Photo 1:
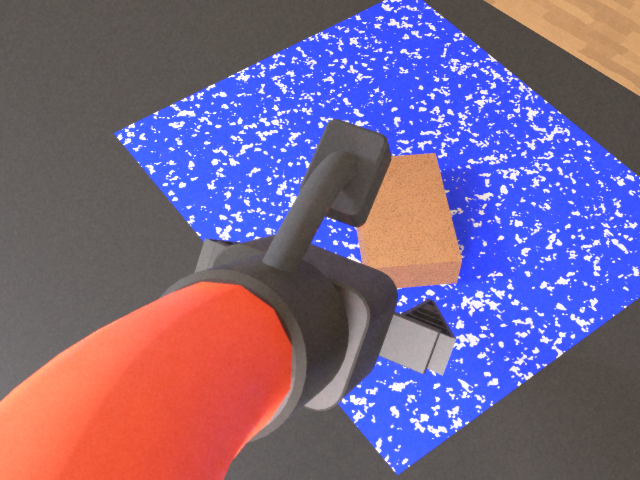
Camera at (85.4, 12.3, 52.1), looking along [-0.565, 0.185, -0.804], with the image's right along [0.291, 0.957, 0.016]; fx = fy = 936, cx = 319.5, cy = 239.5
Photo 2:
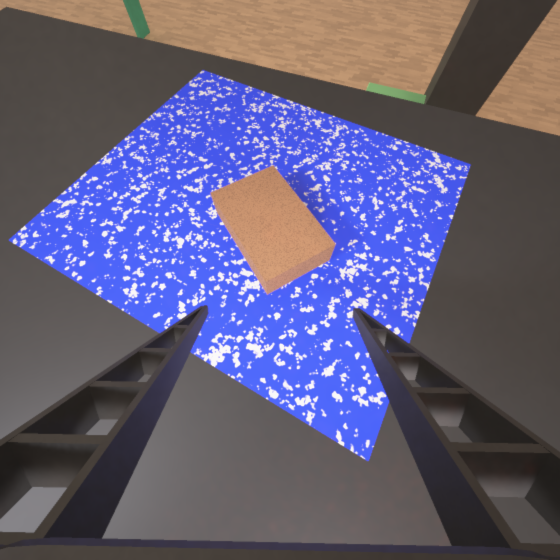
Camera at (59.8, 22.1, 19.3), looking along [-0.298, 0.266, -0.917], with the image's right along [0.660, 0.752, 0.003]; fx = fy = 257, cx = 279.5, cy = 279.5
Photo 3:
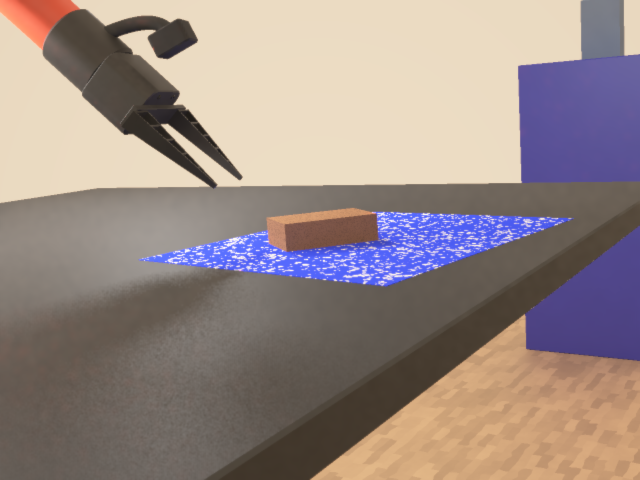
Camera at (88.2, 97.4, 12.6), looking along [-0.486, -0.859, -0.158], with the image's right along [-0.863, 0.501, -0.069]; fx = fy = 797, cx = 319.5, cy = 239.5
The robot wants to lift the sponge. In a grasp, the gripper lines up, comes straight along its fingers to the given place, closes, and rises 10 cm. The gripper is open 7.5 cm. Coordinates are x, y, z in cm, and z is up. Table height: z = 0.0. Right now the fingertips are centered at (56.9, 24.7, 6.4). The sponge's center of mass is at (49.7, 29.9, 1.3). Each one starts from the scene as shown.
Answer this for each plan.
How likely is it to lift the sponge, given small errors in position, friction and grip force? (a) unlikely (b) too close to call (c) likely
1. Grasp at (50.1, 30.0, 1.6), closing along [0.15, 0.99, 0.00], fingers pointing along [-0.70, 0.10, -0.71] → c
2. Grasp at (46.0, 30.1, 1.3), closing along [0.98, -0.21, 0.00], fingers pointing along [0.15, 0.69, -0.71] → a
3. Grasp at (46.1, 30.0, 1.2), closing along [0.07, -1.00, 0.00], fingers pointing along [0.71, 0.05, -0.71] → b
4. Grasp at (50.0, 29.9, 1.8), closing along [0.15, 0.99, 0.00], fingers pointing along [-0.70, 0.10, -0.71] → c
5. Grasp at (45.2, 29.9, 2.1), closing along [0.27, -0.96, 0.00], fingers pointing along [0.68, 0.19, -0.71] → a
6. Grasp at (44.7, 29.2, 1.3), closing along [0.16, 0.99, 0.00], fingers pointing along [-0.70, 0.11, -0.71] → a
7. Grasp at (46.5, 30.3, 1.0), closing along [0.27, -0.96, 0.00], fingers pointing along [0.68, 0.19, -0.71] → a
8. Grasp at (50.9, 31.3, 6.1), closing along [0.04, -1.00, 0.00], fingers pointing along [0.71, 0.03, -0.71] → a
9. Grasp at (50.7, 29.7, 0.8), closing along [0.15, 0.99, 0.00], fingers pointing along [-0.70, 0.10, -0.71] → c
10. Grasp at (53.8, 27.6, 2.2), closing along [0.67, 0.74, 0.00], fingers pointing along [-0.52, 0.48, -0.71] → a
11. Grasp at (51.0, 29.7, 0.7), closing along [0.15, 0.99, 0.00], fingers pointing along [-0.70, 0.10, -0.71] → c
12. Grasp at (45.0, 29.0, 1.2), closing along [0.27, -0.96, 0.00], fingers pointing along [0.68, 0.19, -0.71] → a
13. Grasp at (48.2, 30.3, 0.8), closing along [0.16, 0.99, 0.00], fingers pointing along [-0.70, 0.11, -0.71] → c
